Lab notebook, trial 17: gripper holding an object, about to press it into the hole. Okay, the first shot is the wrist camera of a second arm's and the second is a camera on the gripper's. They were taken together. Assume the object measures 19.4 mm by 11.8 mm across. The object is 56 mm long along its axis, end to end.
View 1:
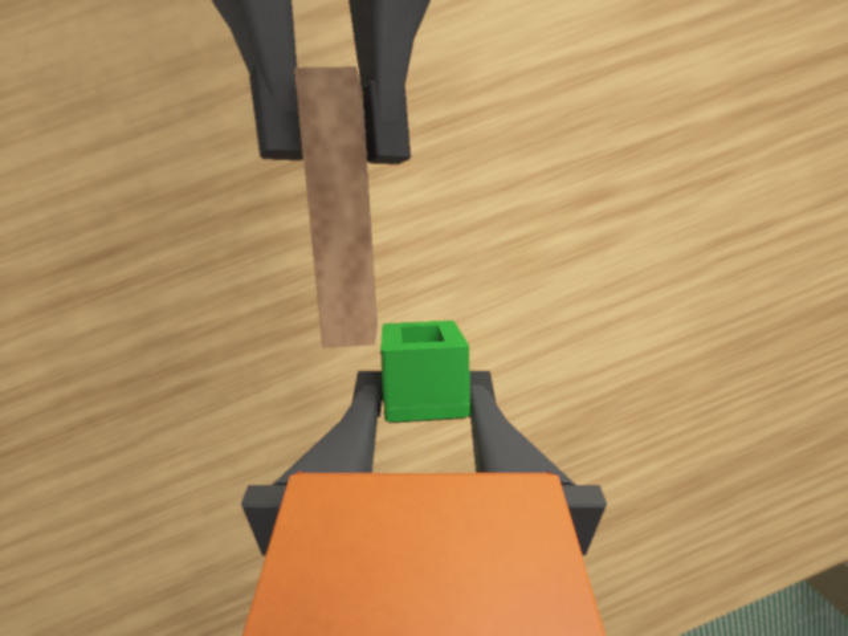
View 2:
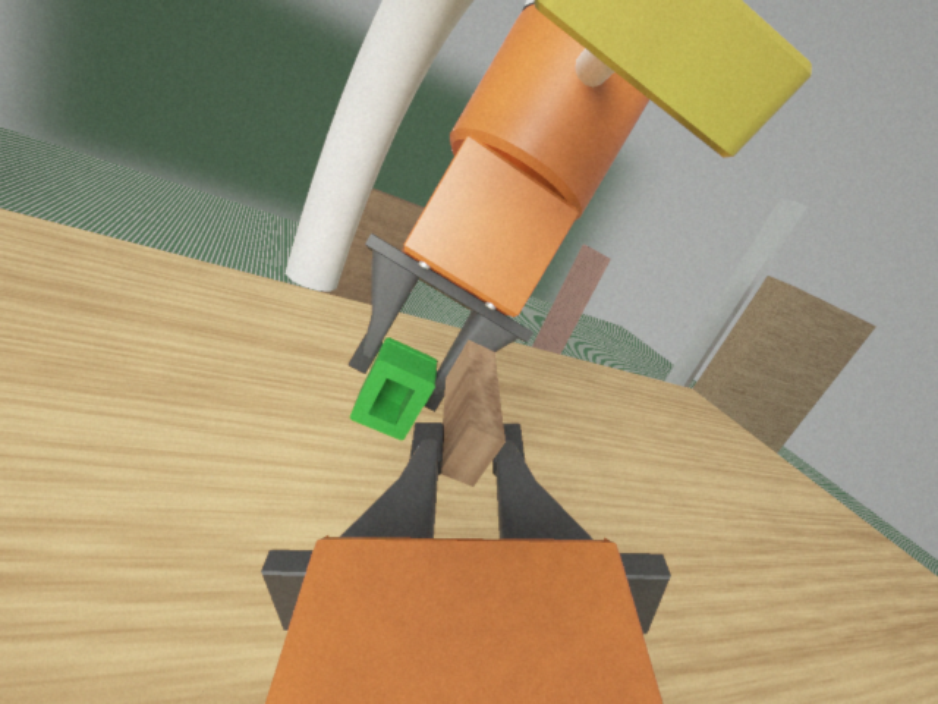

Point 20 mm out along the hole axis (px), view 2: (383, 429)
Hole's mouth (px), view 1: (421, 333)

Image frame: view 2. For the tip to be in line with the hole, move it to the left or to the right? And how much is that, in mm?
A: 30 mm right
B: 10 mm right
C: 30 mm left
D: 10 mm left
C

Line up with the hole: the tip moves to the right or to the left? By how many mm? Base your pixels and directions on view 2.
Left, 30 mm
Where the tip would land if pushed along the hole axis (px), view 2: (470, 352)
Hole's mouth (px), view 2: (391, 402)
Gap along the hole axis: 11 mm
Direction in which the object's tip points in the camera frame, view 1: [0.04, 0.97, 0.23]
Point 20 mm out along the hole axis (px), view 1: (419, 275)

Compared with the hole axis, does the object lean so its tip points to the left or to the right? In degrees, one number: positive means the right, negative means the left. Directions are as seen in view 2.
-0.5
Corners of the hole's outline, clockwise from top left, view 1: (400, 326), (438, 325), (445, 341), (402, 343)
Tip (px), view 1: (352, 335)
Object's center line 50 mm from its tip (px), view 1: (334, 114)

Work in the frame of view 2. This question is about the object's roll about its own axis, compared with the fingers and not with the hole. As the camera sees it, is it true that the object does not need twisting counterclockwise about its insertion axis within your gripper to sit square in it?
No

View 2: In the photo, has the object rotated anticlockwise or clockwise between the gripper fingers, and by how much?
It has rotated 27.3° clockwise between the fingers.
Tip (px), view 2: (470, 365)

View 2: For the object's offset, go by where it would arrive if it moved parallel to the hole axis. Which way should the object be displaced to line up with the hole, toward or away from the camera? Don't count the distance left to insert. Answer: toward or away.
away

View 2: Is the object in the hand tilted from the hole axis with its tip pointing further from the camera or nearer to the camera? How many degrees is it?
Nearer, 0.1°
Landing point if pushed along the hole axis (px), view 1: (355, 377)
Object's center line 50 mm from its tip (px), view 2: (471, 444)

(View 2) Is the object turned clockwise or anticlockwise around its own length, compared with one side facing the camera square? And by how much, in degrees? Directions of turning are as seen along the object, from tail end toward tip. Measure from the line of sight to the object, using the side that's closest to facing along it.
Clockwise, 28.7°

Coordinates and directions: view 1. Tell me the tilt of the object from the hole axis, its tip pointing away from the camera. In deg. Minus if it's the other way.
0.0
